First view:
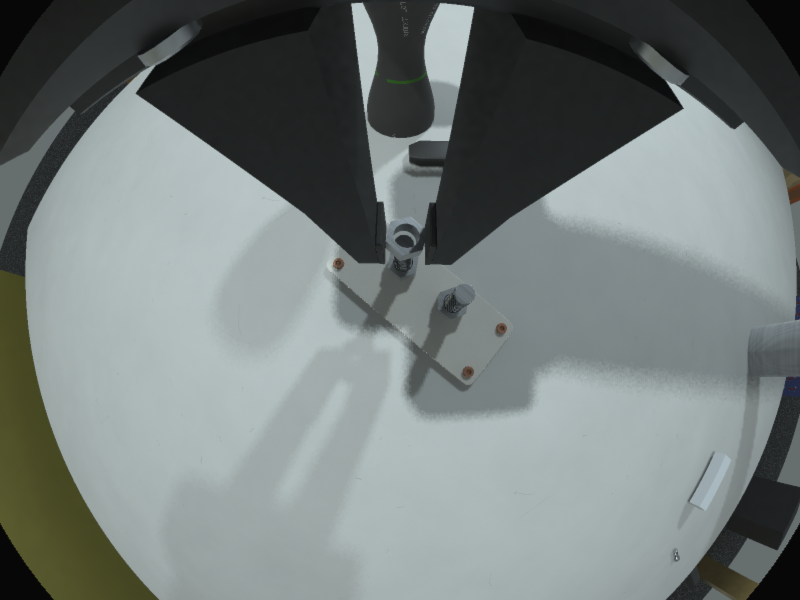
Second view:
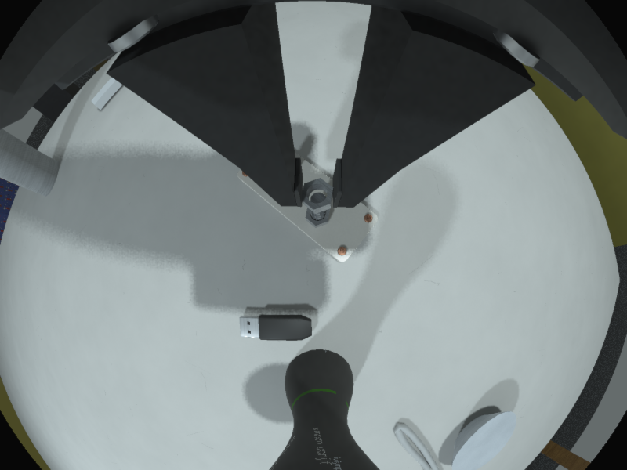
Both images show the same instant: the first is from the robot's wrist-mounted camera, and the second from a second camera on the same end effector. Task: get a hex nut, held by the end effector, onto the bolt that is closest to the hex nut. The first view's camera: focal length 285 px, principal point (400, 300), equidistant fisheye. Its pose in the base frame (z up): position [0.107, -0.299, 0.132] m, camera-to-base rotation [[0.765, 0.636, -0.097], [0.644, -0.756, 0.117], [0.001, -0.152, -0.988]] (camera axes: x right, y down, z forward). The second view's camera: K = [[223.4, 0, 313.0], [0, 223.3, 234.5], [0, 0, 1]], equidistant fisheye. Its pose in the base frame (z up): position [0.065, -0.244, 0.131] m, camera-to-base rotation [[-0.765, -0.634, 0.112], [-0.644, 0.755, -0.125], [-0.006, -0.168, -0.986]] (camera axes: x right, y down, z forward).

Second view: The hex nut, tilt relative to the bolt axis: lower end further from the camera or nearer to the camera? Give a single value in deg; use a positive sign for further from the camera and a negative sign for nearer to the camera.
0
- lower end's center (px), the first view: (403, 242)
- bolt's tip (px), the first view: (403, 244)
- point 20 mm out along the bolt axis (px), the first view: (404, 221)
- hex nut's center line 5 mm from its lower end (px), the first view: (405, 237)
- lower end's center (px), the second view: (318, 198)
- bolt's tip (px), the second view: (318, 199)
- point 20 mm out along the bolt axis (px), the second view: (319, 182)
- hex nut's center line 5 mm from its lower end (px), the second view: (317, 194)
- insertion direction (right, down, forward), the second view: [0.01, 0.17, 0.99]
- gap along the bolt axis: 1.8 mm
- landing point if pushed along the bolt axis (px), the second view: (318, 199)
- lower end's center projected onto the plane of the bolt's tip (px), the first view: (403, 244)
